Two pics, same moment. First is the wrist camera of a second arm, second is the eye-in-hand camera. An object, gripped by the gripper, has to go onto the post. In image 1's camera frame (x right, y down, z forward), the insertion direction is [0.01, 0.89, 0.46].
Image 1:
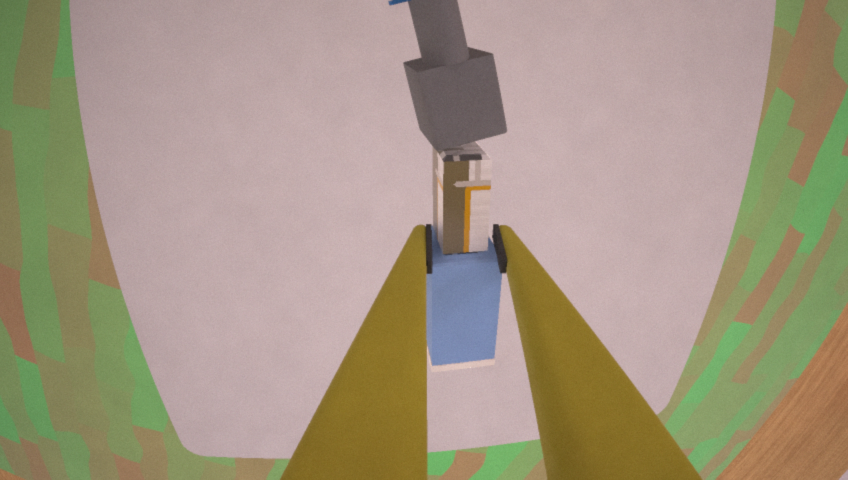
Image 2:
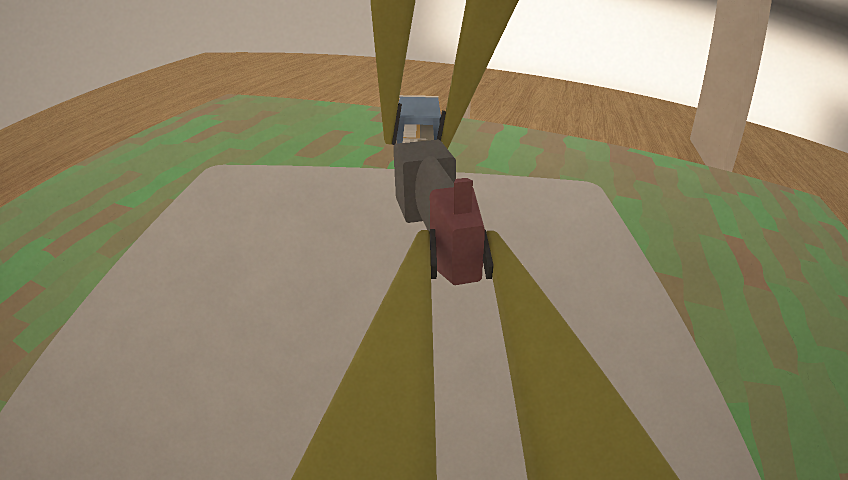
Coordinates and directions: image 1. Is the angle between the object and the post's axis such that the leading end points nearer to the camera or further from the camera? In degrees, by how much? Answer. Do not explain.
further, 3 deg
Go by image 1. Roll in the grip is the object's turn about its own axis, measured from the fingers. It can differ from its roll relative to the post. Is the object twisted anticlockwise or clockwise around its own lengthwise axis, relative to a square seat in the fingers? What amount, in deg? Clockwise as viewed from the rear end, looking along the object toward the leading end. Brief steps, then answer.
Across its leading end, its midline runs from (426, 139) to (493, 121)
Square in the fingers, that would run from (426, 139) to (494, 122)
So it's rolled about 2° anticlockwise
Answer: anticlockwise, 2 deg
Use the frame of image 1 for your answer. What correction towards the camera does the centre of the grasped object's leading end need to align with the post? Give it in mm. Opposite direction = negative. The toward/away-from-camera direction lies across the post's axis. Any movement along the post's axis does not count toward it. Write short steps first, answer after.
Image 1: leading end at (460, 130), post at (460, 146)
Image 2: leading end at (418, 169), post at (417, 165)
Let g be the gap along the axis, d the offset away from image 1's camera, and s the offset to the right in image 1
s ≈ 0.0 mm
In image 1 it looks 4.3 mm out along the axis: 0.96 g + 0.28 d = 4.3
In image 2 it looks 1.6 mm out along the axis: 0.38 g + 0.9 d - 0.21 s = 1.6
Solving: g = 4.5 mm, d = -0.1 mm
Answer: -0.1
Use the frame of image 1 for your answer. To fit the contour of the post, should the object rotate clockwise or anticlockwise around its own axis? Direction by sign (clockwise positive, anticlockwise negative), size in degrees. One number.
+3
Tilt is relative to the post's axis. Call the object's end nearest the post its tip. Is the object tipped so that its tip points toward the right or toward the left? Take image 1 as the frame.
Its tip points toward the right.
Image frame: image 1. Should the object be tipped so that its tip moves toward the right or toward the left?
Its tip should move toward the left.
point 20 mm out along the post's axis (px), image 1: (461, 71)
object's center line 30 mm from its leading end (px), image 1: (435, 17)
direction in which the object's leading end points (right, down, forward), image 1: [0.23, 0.85, 0.48]
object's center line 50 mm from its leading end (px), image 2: (454, 233)
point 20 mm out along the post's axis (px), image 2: (417, 186)
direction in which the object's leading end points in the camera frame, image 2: [-0.23, -0.50, 0.84]
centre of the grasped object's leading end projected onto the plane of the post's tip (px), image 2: (418, 165)
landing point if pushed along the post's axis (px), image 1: (460, 147)
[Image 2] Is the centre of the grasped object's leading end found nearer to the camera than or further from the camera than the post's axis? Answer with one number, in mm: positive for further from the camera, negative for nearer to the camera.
-0.1
